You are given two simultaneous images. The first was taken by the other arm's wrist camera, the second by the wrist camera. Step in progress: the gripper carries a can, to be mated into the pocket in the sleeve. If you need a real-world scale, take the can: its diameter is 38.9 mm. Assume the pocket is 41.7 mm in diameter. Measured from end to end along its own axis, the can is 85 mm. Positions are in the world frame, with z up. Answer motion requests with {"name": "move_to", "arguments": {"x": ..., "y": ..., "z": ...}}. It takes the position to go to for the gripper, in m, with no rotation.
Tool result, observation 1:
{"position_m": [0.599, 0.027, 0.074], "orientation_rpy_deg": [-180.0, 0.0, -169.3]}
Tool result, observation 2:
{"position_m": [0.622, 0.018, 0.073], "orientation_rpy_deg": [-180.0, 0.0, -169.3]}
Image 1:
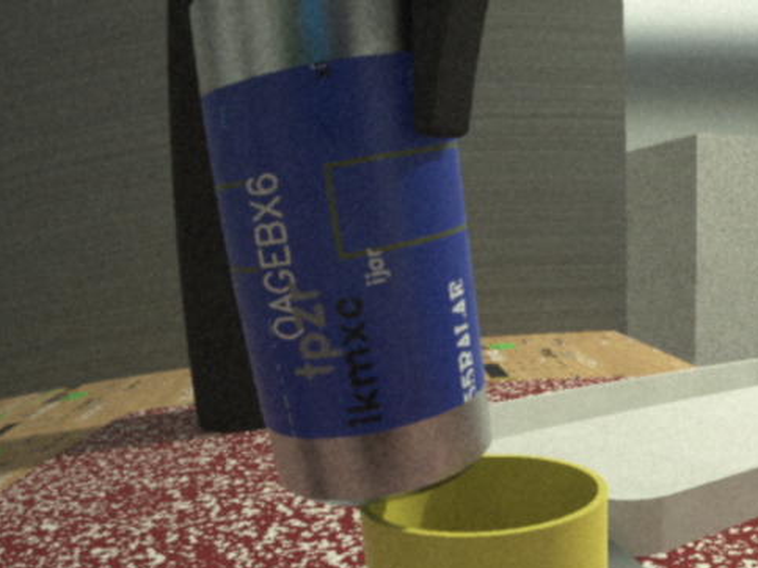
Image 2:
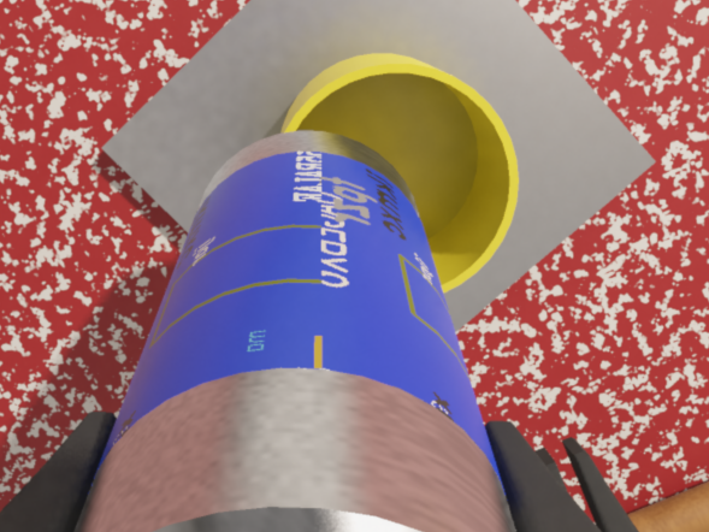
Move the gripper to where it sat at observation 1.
{"name": "move_to", "arguments": {"x": 0.599, "y": 0.027, "z": 0.074}}
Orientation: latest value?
[-180.0, 0.0, -169.3]
